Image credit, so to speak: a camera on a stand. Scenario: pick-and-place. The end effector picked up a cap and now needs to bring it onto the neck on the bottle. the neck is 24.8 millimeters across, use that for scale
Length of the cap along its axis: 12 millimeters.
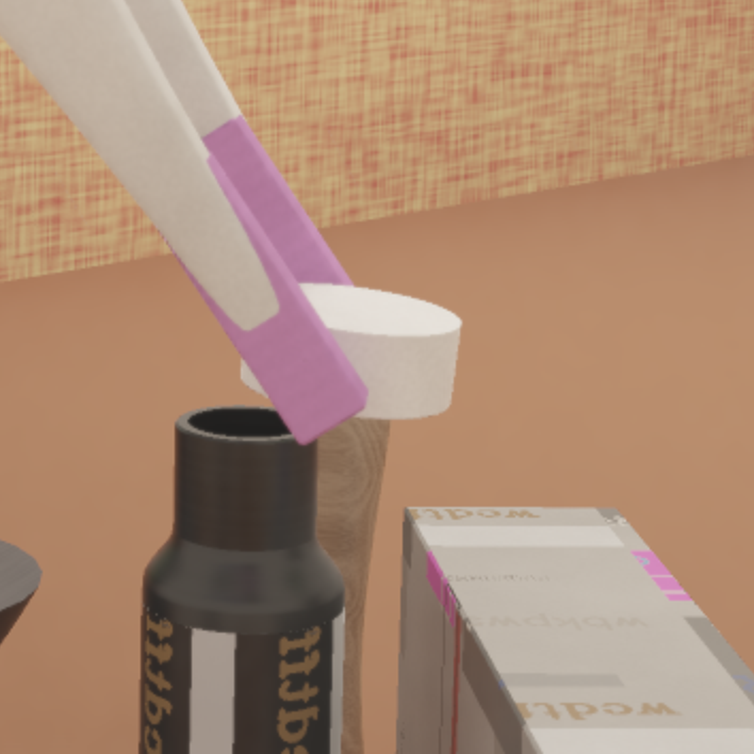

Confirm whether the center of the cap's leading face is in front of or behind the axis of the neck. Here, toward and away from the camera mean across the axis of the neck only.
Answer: In front

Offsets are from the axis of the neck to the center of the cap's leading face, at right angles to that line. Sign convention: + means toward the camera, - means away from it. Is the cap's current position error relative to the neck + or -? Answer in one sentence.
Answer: The error is +.

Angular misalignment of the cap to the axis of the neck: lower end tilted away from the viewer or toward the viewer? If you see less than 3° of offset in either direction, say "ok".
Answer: ok
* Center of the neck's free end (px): (246, 422)
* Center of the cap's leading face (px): (344, 390)
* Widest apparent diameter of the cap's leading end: 211 px
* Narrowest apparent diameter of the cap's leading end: 51 px
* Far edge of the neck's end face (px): (248, 405)
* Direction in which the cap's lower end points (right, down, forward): [-0.10, 0.98, 0.16]
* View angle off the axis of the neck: 75°
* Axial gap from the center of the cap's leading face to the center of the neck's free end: 23.1 mm
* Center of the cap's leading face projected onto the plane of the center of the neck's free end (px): (340, 545)
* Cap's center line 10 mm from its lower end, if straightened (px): (346, 322)
